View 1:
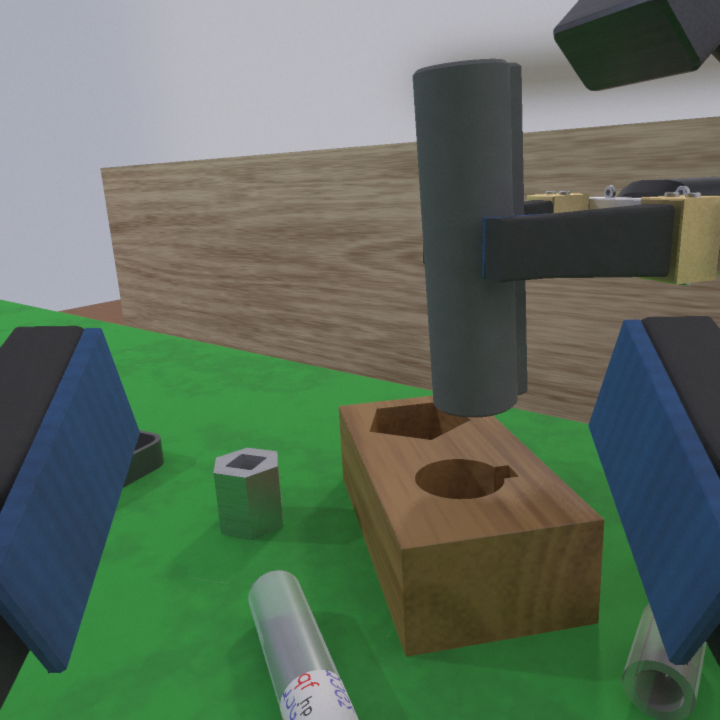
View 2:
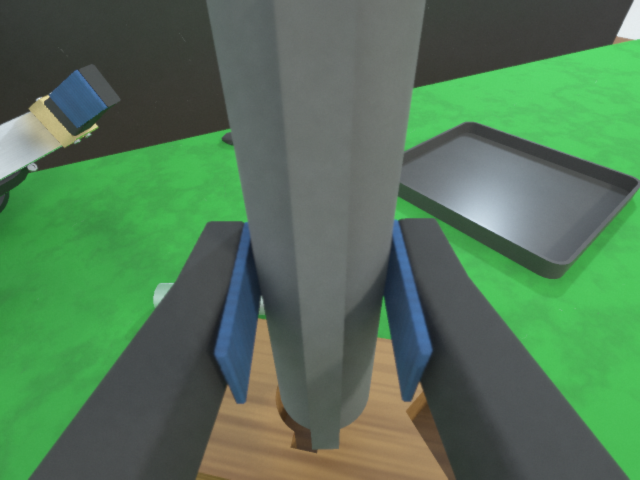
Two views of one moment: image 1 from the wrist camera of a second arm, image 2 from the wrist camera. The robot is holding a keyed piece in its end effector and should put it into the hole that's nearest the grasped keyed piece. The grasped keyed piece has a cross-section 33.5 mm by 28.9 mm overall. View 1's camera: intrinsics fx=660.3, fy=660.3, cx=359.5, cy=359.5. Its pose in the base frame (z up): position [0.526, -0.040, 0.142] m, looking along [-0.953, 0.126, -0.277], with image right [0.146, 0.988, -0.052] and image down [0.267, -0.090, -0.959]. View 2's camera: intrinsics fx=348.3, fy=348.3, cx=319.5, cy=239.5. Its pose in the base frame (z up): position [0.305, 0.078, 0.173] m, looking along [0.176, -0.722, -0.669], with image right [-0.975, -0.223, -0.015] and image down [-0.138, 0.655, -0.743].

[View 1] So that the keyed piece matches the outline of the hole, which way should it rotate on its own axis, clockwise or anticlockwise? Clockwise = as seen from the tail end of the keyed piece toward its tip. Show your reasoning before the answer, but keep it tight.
Across its tip, its midline runs from [435, 412] to [513, 393]
Matched to the hole, that would run from [432, 409] to [517, 396]
So it's rolled about 12° anticlockwise
So: clockwise
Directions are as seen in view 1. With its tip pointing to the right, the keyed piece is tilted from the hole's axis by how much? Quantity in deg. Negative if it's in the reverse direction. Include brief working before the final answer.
Tip at [475, 402]
50 mm back along its center line: [468, 259]
If it were straight, that would be at [474, 258]
The difference has a component of 5.8 px to the left
At about 3.11 px/mm, that's 5.8 / 3.11 = 1.9 mm
Its tail end leans asin(1.9 / 50) = 2° that way, so its tip points to the right
So: 2
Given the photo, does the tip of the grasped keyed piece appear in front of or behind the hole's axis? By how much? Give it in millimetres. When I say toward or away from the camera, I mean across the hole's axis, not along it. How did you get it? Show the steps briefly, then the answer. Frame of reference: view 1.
View 1: tip at [475, 402], hole at [459, 477]
View 2: tip at [324, 386], hole at [315, 394]
Let g be the gap along the axis, d the offset away from view 1's camera, and s the offset to the right in view 1
s ≈ 5.6 mm
In view 1 it looks 25.8 mm out along the axis: 0.9 g + 0.44 d - 0.01 s = 25.8
In view 2 it looks 3.2 mm across the axis (right is positive): 0.83 d - 0.55 s = 3.2
Solving: g = 25.0 mm, d = 7.6 mm
So: 7.6 mm behind
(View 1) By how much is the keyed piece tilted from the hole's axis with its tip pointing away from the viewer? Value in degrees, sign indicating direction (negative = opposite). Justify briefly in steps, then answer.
If it were straight, the keyed piece would be seen about 70° from end-on
It's seen about 68° from end-on
Its tail end leans 70 - 68 = 2° toward the viewer, so its tip points away from the viewer
So: 2
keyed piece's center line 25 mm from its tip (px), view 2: [323, 340]
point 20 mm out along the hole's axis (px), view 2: [313, 368]
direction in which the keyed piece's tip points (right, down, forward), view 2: [0.02, 0.77, 0.64]
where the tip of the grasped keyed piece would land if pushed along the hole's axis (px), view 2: [325, 417]
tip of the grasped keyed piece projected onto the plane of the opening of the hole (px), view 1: [475, 468]
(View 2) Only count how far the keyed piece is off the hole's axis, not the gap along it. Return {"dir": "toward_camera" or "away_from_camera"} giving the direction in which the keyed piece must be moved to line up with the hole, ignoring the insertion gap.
{"dir": "away_from_camera"}
